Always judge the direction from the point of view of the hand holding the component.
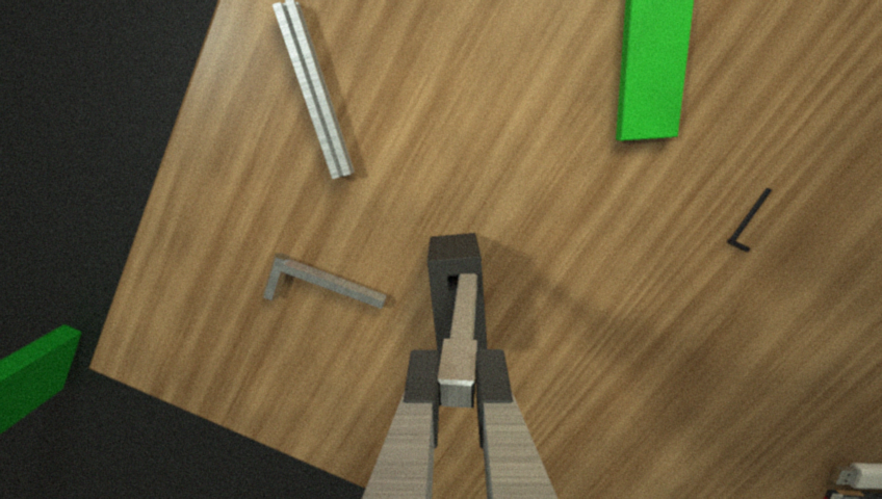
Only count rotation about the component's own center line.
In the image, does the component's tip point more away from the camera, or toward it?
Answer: away
